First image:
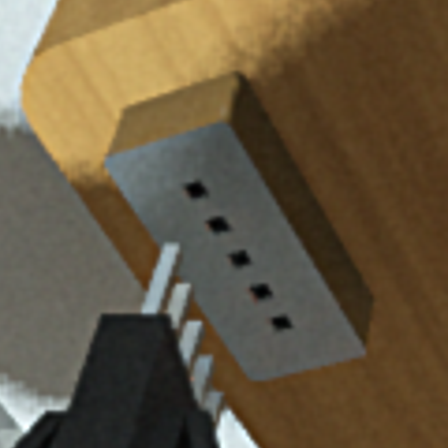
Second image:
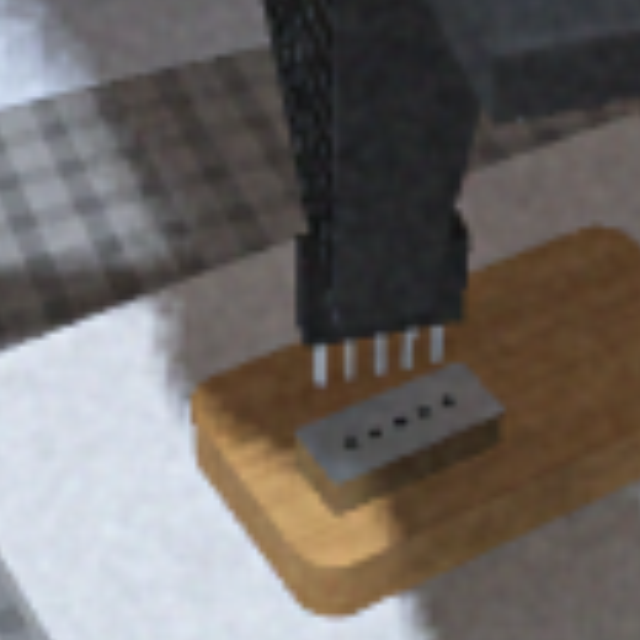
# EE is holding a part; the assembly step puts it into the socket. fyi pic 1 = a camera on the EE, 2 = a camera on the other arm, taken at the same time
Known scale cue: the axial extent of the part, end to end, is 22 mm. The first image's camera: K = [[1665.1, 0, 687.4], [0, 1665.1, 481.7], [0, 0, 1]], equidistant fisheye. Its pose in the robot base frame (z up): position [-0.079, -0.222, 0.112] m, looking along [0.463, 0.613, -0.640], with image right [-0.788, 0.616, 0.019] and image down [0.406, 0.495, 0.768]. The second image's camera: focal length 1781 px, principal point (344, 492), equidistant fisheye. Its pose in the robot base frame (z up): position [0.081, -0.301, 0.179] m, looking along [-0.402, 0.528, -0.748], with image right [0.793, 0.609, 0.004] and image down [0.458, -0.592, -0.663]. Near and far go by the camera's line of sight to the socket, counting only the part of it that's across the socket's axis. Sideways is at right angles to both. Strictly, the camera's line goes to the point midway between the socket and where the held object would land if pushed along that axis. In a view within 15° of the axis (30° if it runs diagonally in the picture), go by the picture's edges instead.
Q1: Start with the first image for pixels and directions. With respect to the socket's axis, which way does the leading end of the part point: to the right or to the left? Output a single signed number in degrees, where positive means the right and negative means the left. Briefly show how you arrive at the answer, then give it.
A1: Leading end at (196, 326)
10 mm back along its center line: (162, 436)
If it were straight, that would be at (168, 437)
The difference has a component of 5.8 px to the left
At about 15.41 px/mm, that's 5.8 / 15.41 = 0.4 mm
Its tail end leans asin(0.4 / 10) = 2° that way, so its leading end points to the right
=> 2

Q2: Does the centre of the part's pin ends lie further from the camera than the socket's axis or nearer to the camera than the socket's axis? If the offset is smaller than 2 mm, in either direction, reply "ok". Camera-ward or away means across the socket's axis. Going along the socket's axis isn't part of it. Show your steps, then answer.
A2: The first image: leading end at (196, 326), socket at (239, 260)
The second image: leading end at (377, 370), socket at (400, 420)
Let g be the gap along the axis, d the offset away from the first image's camera, and s the offset to the right in the first image
s ≈ -1.9 mm
In the first image it looks 5.0 mm out along the axis: 0.7 g + 0.72 d + 0.01 s = 5.0
In the second image it looks -2.9 mm across the axis (right is positive): 1.0 d + 0.08 s = -2.9
Solving: g = 10.0 mm, d = -2.7 mm
=> nearer

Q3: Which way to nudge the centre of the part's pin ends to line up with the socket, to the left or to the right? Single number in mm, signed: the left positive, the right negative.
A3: -1.9

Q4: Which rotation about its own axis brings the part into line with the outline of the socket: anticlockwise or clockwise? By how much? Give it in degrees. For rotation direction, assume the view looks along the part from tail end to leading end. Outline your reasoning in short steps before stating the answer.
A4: Across its leading end, its midline runs from (188, 326) to (203, 326)
Matched to the socket, that would run from (189, 327) to (202, 324)
So it's rolled about 16° clockwise
=> anticlockwise, 16°
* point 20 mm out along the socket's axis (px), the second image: (405, 298)
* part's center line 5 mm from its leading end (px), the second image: (378, 340)
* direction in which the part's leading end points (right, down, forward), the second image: [-0.01, 0.63, 0.77]
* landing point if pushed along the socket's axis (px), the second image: (376, 429)
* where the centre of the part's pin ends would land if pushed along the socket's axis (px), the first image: (221, 228)

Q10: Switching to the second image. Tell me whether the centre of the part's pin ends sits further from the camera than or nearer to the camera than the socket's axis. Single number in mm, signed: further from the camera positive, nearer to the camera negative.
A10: -1.6

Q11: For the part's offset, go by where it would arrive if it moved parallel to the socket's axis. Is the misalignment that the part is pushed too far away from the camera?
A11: No
